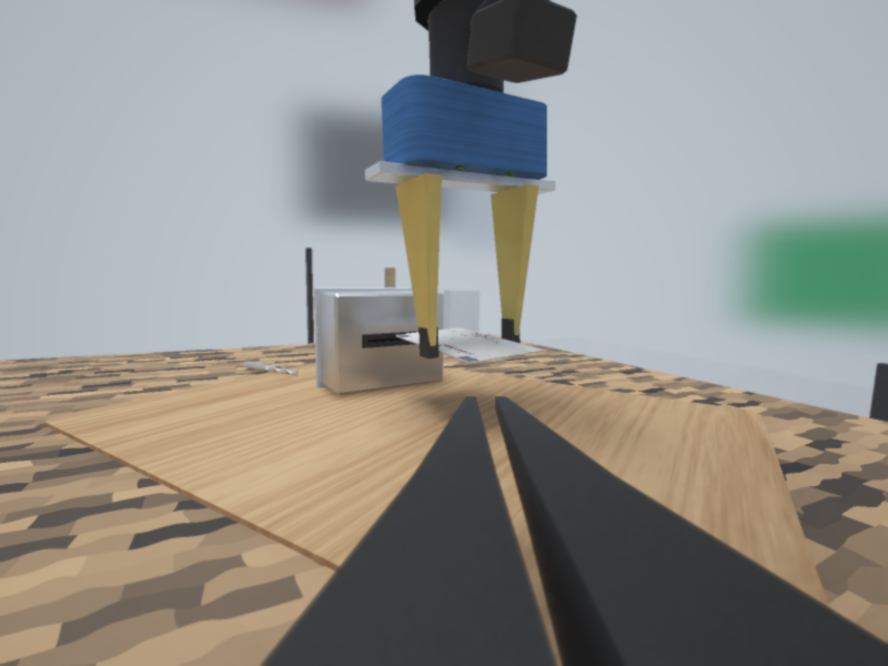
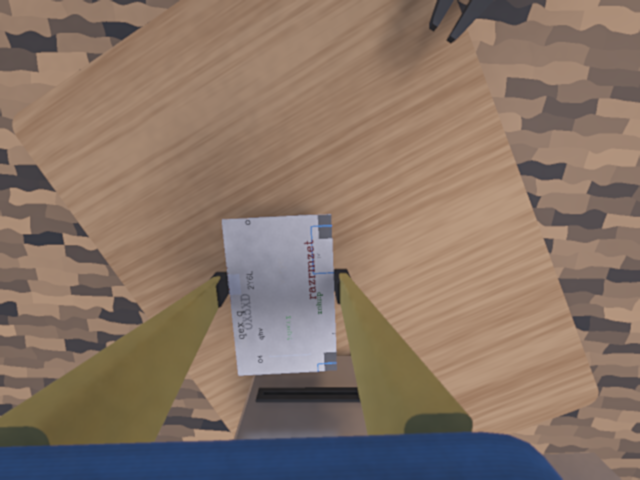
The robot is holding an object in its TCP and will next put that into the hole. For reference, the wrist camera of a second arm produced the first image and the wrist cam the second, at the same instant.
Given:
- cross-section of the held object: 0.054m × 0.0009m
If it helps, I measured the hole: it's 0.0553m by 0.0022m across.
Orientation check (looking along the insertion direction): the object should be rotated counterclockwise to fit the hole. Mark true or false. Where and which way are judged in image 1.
False

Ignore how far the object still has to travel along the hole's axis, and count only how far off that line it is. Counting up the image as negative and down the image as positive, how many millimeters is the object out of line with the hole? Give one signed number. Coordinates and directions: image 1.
-9.9 mm

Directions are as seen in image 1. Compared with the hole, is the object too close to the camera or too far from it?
Too far

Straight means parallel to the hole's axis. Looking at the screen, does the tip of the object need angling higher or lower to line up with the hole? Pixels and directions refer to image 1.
Lower

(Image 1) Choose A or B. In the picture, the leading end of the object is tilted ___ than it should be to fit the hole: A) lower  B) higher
B

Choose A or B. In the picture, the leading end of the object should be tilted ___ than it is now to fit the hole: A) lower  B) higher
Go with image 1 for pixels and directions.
A

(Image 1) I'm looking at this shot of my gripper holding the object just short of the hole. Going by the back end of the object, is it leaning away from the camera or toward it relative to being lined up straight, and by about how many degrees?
Away from the camera, 2°

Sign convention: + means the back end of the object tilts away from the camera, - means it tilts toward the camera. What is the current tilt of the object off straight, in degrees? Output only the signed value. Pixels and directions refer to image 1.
+2
